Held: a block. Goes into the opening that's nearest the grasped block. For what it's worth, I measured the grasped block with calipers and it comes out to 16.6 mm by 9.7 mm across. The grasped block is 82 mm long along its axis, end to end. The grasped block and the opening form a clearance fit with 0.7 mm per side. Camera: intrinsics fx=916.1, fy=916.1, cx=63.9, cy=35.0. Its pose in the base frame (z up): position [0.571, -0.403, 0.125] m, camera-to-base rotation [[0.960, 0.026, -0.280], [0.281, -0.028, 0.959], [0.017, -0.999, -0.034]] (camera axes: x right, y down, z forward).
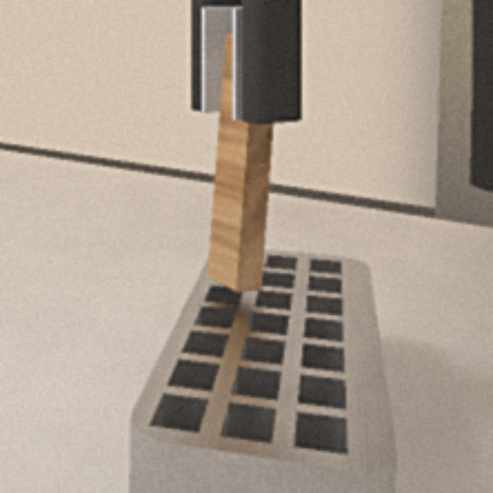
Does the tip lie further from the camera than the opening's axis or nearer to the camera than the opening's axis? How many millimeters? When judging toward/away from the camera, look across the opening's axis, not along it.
Unclear from this view: somewhere between 7.0 mm nearer and 3.0 mm further. A closer look or another angle would help.
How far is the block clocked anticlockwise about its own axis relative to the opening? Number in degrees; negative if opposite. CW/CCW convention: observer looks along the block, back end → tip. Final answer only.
+40
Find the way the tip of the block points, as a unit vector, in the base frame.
[-0.04, -0.05, -1.00]
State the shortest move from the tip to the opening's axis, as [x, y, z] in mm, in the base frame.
[-2.8, -1.7, 0.0]
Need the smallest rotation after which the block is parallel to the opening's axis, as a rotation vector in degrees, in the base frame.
[3, -3, 0]
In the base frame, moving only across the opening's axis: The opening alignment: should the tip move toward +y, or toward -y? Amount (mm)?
Hard to tell from this view: probably between 5.0 mm -y and 5.0 mm +y. I'd look again from closer, or from another side.
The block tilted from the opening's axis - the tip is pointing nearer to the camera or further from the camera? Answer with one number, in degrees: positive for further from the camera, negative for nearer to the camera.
-3
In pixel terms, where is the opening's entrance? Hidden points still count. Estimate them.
x=224, y=294
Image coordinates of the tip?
x=233, y=284
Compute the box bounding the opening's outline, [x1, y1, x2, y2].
[203, 284, 244, 305]
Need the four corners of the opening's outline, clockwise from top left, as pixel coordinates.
x=210, y=284, x=244, y=288, x=239, y=305, x=203, y=301
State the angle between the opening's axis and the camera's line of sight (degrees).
73
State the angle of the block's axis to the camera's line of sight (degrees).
76
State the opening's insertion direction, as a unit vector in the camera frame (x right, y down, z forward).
[-0.02, 1.00, 0.03]
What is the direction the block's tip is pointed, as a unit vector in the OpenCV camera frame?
[-0.07, 1.00, 0.00]
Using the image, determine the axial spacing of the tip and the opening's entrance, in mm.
3.0
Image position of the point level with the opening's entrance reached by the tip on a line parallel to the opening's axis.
x=233, y=294
